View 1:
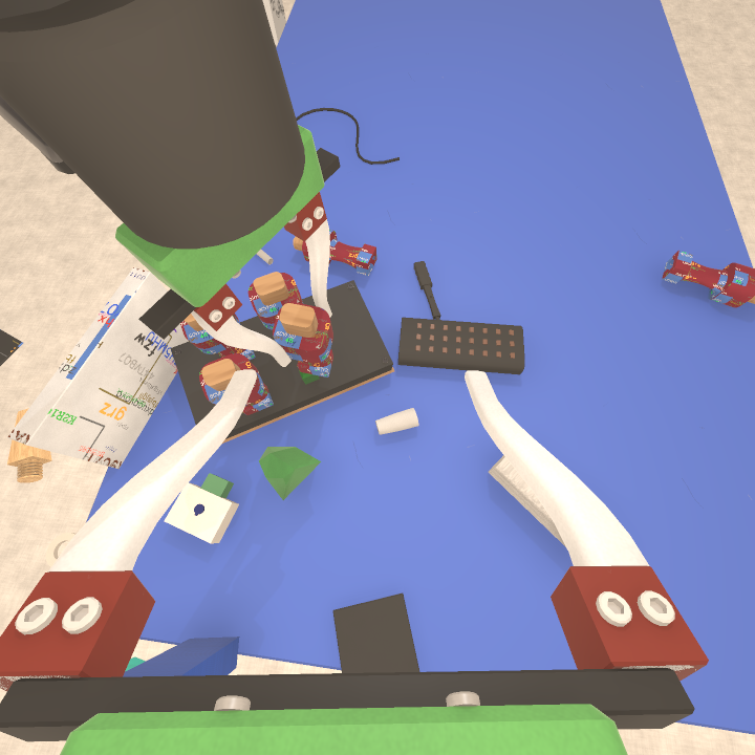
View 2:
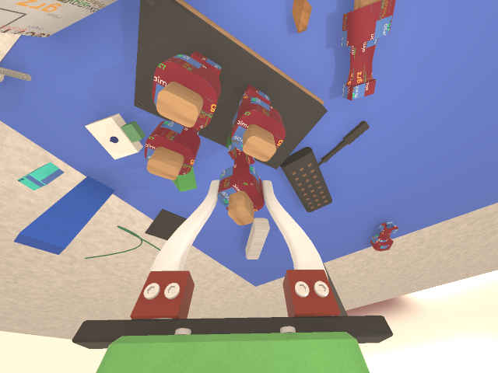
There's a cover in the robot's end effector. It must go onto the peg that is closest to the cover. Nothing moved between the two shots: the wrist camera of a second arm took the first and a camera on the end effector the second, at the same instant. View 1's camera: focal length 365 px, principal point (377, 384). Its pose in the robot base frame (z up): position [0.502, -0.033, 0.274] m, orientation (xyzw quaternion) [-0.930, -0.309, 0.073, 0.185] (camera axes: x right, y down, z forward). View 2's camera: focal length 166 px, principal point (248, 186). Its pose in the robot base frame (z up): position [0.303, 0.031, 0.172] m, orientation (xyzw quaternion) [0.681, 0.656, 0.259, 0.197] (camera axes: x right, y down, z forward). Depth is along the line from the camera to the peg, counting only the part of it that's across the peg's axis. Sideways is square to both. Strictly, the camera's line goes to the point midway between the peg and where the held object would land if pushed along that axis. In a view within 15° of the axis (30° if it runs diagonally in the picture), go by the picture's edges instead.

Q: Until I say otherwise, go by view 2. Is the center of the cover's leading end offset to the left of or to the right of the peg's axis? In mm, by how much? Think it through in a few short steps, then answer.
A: Leading end at (241, 150), peg at (233, 148)
Gap along the axis ≈ 0.7 mm
Pushed straight on, it lands at (241, 150)
Its miss has a component of 8.8 px to the right
Scale that way ≈ 0.95 px/mm
Offset = 8.8 / 0.95 = 9.3 mm
Final answer: Right, 9.3 mm

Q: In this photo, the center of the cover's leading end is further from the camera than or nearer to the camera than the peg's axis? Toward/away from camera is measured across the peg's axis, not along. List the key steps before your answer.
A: View 2: leading end at (241, 150), peg at (233, 148)
View 1: leading end at (317, 363), peg at (307, 370)
Let g be the gap along the axis, d the offset away from view 2's camera, and s the offset to the right in view 2
s ≈ 9.2 mm
In view 2 it looks 1.4 mm out along the axis: 0.55 g + 0.84 d - 0.04 s = 1.4
In view 1 it looks 1.8 mm out along the axis: 0.31 g - 0.89 d + 0.32 s = 1.8
Solving: g = 0.8 mm, d = 1.6 mm
Final answer: Further

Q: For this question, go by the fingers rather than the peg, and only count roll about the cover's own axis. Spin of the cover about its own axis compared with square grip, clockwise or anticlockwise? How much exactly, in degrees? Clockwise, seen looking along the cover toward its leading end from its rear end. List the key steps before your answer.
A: Across its leading end, its midline runs from (233, 154) to (250, 147)
Square in the fingers, that would run from (232, 150) to (250, 150)
So it's rolled about 27° anticlockwise
Final answer: Anticlockwise, 27°

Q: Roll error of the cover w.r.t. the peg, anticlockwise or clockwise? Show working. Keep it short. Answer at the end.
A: Across its leading end, its midline runs from (233, 154) to (250, 147)
Matched to the peg, that would run from (237, 157) to (246, 143)
So it's rolled about 35° clockwise
Final answer: Clockwise

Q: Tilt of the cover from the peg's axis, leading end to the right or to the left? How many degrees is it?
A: Left, 1°

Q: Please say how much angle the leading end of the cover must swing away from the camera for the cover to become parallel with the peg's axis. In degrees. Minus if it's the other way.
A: -2
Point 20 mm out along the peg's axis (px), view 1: (303, 363)
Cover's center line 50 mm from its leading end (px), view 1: (306, 339)
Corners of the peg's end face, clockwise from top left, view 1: (301, 370), (311, 366), (313, 371), (303, 375)
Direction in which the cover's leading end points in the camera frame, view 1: [-0.02, 0.28, 0.96]
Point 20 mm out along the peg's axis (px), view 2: (232, 159)
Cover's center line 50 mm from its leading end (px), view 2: (241, 182)
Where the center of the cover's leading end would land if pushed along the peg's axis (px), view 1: (317, 364)

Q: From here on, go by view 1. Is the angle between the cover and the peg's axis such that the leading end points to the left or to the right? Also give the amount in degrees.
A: 0°
